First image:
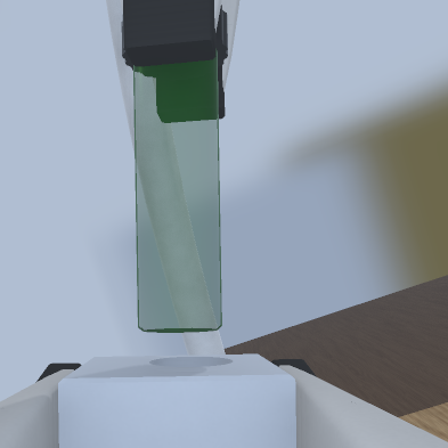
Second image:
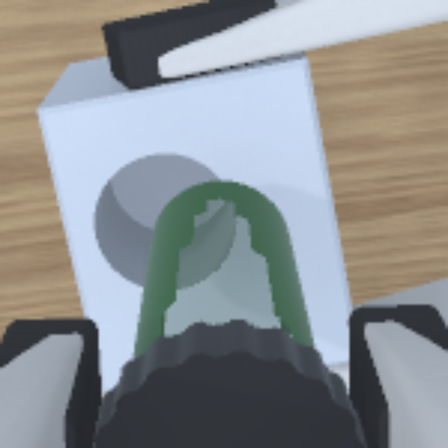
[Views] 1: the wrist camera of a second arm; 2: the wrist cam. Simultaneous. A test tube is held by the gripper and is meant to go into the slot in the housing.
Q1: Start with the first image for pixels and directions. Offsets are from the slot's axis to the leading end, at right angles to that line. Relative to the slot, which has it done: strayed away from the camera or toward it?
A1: toward
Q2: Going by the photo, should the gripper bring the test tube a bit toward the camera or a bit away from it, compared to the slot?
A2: A bit away from the camera, 8.2 mm.
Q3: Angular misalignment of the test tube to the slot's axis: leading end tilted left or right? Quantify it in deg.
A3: 0°
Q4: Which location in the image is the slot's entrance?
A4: (191, 361)
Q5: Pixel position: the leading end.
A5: (180, 330)
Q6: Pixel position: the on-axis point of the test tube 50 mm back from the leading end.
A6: (176, 128)
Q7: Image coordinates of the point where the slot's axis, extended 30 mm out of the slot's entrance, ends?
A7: (189, 248)
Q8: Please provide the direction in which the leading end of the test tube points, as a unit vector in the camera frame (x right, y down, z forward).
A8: [0.02, 1.00, 0.00]
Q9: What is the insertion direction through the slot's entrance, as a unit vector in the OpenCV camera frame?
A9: [0.02, 1.00, 0.00]
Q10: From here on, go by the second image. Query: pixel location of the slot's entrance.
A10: (165, 223)
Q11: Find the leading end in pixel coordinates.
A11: (220, 246)
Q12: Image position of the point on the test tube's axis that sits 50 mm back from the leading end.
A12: (225, 375)
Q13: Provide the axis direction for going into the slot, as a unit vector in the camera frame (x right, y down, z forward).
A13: [-0.02, -0.24, 0.97]
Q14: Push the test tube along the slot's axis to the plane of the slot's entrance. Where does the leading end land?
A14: (220, 230)
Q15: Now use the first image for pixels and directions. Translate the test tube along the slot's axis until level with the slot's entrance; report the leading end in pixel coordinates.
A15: (180, 365)
